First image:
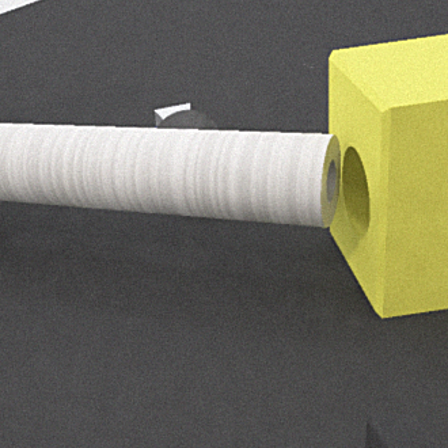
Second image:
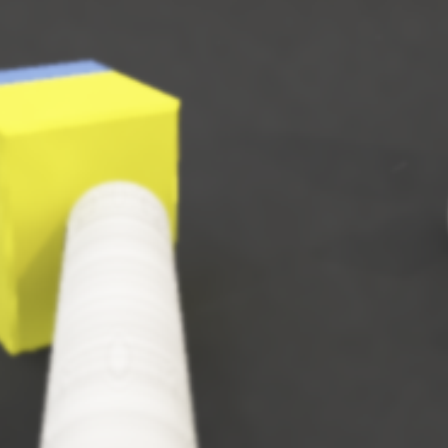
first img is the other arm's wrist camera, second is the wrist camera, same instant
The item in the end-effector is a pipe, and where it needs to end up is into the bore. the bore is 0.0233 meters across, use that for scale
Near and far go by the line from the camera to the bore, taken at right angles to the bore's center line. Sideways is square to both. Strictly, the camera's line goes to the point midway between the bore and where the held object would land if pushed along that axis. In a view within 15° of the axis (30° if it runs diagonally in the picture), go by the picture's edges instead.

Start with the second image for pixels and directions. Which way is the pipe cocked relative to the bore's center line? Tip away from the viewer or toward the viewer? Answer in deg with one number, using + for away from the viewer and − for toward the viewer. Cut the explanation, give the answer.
21

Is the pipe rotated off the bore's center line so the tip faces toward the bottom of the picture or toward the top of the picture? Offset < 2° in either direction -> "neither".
Up

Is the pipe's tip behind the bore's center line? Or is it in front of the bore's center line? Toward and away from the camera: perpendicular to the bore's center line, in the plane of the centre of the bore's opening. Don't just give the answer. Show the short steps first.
The second image: tip at (118,230), bore at (108,237)
The first image: tip at (331,181), bore at (355,192)
Let g be the gap along the axis, d the offset away from the second image's camera, and s the offset downward in the second image
s ≈ -2.5 mm
In the second image it looks 0.9 mm out along the axis: 0.57 g + 0.82 d + 0.01 s = 0.9
In the first image it looks 5.4 mm out along the axis: 0.96 g - 0.09 d + 0.25 s = 5.4
Solving: g = 6.0 mm, d = -3.0 mm
Answer: In front

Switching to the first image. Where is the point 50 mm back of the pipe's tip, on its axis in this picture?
(149,170)

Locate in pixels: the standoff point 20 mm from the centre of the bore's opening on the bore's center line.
(276,204)

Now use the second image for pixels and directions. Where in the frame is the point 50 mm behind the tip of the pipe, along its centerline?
(118,339)

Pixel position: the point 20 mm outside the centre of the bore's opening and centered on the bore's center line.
(151,268)

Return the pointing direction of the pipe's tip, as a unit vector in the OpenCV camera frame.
[0.00, -0.52, 0.85]

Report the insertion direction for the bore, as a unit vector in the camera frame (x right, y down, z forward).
[-0.47, -0.45, 0.76]

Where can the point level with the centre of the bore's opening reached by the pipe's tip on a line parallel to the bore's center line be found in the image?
(106,222)

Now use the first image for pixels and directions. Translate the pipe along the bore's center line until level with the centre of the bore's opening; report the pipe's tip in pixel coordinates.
(354,177)
